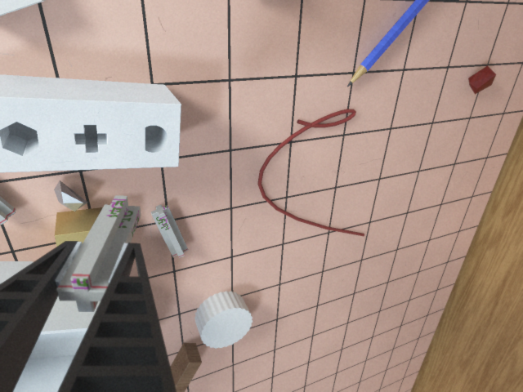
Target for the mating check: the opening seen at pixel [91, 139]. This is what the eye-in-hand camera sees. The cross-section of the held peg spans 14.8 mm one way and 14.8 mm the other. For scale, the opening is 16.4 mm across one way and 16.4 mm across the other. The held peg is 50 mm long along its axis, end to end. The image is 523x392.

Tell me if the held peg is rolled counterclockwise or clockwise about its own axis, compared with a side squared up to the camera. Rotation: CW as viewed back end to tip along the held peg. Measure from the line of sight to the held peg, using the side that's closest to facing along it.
Counterclockwise
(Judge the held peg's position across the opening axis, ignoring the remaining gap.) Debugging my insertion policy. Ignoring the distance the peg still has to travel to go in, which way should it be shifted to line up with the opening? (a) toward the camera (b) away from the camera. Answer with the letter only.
a
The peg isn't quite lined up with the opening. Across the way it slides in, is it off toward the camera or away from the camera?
away
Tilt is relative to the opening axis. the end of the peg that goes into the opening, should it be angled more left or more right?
left
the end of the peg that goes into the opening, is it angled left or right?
right
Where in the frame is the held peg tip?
(123, 209)
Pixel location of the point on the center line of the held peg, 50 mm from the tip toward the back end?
(82, 296)
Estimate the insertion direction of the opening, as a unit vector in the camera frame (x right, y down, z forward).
[-0.40, -0.47, 0.79]
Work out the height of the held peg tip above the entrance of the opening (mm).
68.8 mm
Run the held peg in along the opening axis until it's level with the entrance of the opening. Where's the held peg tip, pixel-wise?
(112, 151)
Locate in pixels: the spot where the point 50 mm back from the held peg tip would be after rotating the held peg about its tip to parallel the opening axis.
(138, 286)
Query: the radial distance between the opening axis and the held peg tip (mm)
13.0 mm
